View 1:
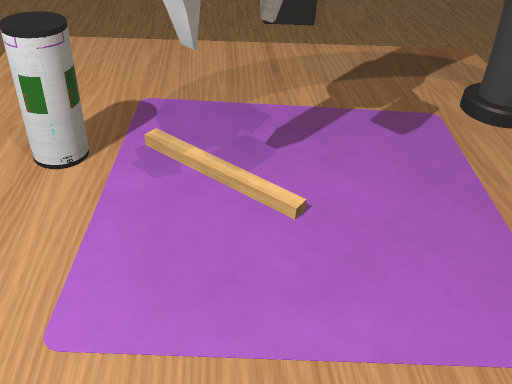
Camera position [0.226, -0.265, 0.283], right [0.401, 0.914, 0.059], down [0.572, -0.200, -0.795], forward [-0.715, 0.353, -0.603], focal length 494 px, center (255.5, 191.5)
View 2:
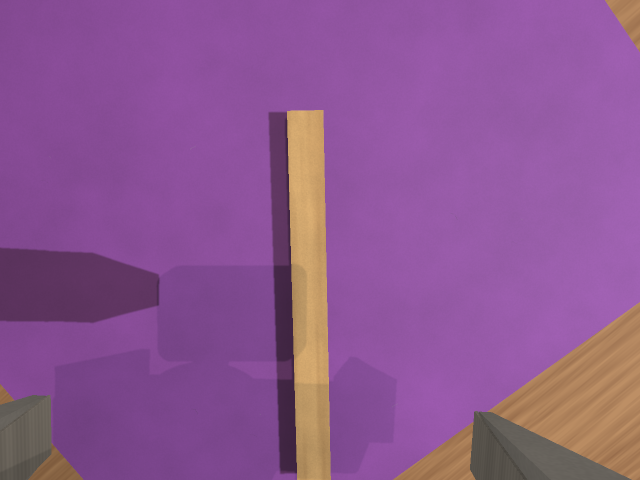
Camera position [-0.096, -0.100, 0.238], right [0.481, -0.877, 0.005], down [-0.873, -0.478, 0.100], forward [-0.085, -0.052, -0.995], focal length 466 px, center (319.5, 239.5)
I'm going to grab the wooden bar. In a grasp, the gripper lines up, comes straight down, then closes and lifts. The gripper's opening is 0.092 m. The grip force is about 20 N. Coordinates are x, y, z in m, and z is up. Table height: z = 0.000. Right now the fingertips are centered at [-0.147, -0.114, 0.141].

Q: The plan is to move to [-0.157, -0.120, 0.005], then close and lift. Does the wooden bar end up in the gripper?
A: Yes
